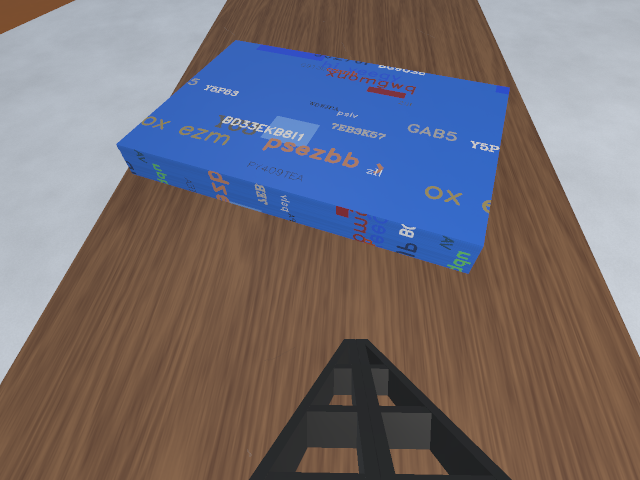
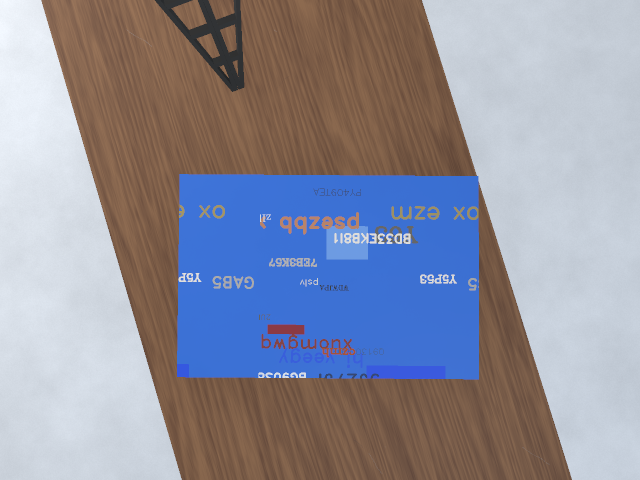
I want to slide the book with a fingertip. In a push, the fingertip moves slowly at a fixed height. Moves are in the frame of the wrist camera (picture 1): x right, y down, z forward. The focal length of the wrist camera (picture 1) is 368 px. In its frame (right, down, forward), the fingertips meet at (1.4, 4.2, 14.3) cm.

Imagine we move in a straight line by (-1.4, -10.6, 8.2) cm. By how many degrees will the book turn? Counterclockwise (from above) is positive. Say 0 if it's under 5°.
0

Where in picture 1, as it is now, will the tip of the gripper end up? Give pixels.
(320, 135)

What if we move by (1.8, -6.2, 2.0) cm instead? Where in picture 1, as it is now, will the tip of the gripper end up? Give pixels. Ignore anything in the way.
(392, 196)
